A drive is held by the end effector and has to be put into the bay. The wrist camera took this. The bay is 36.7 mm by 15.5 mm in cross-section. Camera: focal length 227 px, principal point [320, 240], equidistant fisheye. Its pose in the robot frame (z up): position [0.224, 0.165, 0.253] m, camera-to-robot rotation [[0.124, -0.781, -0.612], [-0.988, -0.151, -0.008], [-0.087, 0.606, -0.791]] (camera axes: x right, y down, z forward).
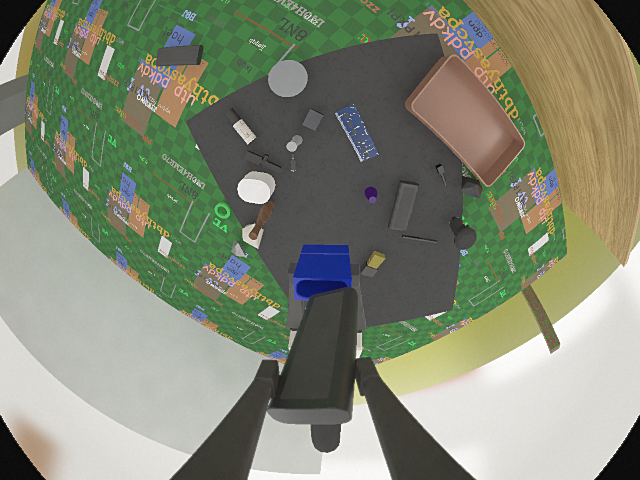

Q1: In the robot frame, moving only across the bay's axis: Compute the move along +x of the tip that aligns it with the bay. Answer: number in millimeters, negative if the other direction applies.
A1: 3.8

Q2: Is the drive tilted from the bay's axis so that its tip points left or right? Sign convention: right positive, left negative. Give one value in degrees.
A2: 5.3

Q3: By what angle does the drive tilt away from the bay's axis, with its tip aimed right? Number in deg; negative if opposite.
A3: 5.3

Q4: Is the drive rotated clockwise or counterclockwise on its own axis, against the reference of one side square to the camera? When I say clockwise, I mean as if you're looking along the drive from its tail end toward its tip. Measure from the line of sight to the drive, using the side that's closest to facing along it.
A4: counterclockwise

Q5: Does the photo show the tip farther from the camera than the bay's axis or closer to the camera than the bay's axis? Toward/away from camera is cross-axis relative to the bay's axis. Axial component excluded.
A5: farther

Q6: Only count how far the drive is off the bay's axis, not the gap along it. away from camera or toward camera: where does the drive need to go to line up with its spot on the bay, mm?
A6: toward camera, 4.9 mm

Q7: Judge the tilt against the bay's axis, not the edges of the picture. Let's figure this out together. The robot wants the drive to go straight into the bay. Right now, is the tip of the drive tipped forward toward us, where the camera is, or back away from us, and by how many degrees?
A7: Back away from us, 5.0 degrees.

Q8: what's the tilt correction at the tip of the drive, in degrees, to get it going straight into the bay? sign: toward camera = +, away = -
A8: +5.0°

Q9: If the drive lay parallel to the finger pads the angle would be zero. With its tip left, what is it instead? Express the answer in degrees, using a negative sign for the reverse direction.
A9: -10.4

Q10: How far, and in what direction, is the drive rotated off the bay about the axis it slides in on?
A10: 19.5 degrees counterclockwise

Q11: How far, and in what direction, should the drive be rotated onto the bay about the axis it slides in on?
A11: 19.5 degrees clockwise

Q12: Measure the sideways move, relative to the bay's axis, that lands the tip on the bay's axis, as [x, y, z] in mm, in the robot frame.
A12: [3.8, 8.7, -1.1]

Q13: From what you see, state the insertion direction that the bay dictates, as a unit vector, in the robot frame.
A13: [-0.24, -0.01, -0.97]

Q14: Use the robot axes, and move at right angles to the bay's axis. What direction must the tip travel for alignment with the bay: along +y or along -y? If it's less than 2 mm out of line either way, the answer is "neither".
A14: +y

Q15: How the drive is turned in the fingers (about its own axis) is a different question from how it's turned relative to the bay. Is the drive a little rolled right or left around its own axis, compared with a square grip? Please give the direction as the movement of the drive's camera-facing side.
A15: left

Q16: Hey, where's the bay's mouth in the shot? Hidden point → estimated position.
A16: [322, 290]

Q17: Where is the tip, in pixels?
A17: [333, 299]

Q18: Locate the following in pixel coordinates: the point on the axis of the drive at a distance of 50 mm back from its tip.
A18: [322, 348]

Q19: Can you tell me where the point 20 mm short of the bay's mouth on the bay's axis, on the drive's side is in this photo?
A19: [320, 308]

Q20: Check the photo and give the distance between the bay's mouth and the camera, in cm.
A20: 16.3 cm

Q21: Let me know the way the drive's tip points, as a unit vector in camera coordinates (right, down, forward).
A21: [0.16, -0.31, 0.94]

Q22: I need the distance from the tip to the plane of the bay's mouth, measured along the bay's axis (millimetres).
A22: 3.4 mm

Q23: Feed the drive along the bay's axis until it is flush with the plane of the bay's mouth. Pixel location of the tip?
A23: [333, 296]
